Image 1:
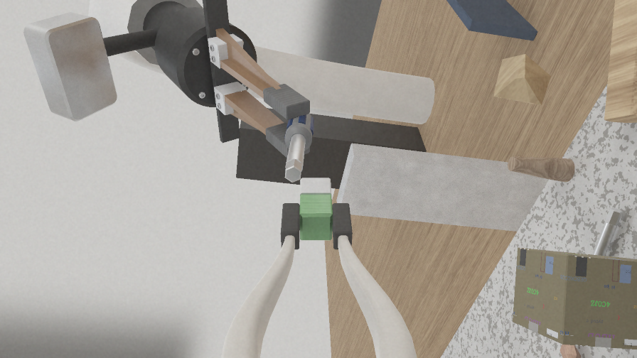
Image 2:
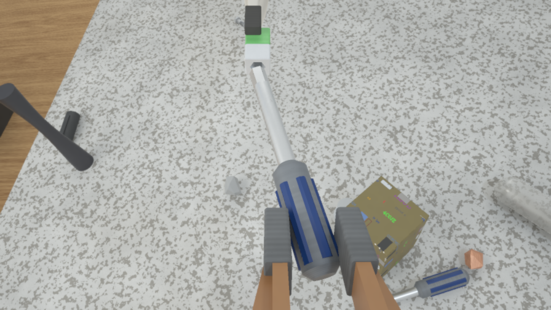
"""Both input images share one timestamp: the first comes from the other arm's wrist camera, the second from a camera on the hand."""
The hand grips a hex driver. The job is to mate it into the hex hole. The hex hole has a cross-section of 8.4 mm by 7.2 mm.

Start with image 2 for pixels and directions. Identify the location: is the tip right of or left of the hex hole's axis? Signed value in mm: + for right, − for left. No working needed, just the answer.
0
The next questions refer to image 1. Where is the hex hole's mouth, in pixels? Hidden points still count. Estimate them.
(315, 190)
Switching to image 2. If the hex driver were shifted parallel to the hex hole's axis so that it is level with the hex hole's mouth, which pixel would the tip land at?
(257, 53)
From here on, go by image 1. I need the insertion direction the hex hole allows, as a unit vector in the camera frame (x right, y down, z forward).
[0.02, 0.57, -0.82]
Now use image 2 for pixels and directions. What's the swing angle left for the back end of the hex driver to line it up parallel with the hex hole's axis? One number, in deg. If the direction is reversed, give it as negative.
15
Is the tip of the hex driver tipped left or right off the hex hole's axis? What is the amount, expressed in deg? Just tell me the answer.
15 degrees left
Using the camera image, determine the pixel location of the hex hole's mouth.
(257, 67)
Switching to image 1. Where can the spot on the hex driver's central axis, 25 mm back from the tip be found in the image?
(295, 157)
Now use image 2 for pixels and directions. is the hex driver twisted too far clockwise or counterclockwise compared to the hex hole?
counterclockwise
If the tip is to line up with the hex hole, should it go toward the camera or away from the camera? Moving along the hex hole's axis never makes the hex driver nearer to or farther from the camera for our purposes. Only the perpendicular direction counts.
away
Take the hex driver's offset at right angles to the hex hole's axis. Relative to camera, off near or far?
Near
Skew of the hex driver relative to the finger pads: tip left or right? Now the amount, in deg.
15 degrees left
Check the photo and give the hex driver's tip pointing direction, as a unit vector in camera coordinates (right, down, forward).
[-0.27, -0.84, 0.47]
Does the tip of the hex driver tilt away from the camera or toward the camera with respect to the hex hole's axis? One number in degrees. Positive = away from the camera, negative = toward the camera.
0
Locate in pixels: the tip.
(256, 71)
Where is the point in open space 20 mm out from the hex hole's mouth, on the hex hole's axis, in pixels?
(257, 96)
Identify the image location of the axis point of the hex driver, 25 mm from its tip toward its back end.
(269, 111)
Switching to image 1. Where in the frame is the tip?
(293, 174)
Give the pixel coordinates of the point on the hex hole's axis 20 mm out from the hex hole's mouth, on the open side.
(314, 164)
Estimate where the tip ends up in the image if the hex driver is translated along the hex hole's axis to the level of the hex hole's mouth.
(292, 190)
